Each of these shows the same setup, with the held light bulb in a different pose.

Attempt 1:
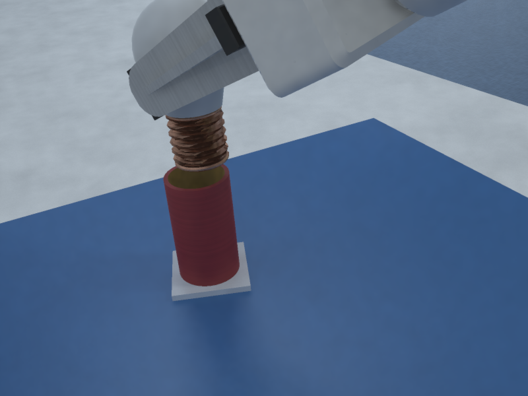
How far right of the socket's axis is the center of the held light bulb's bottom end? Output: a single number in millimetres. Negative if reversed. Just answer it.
+4
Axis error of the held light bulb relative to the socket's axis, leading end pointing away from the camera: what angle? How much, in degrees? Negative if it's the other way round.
-2
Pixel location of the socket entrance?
[196, 174]
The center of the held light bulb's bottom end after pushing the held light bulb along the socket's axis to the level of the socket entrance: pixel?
[204, 177]
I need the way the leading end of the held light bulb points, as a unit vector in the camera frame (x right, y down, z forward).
[0.10, 0.87, 0.48]

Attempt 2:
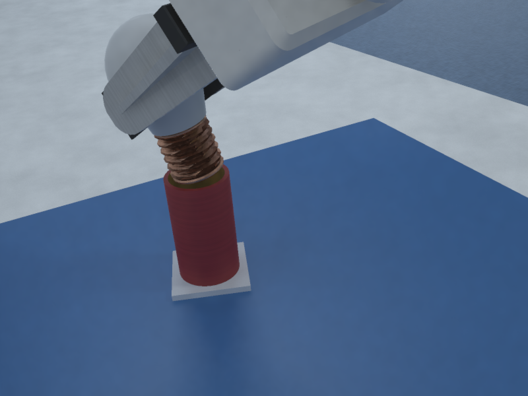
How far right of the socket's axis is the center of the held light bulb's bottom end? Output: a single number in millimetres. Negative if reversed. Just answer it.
+1
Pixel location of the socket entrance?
[196, 174]
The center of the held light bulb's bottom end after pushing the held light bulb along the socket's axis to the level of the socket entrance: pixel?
[199, 175]
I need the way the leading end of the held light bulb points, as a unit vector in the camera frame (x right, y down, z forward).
[0.29, 0.82, 0.49]

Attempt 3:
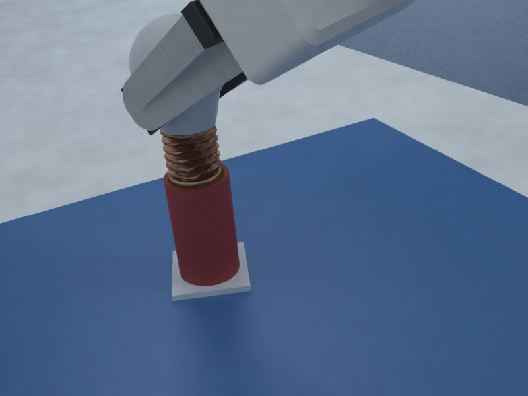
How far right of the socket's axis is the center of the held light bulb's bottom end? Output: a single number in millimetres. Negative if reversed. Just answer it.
0
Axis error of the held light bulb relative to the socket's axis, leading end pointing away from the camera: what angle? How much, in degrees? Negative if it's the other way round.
0
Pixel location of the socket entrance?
[196, 174]
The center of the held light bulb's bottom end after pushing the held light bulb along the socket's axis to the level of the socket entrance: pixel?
[195, 174]
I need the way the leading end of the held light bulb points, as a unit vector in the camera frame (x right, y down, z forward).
[0.07, 0.86, 0.50]
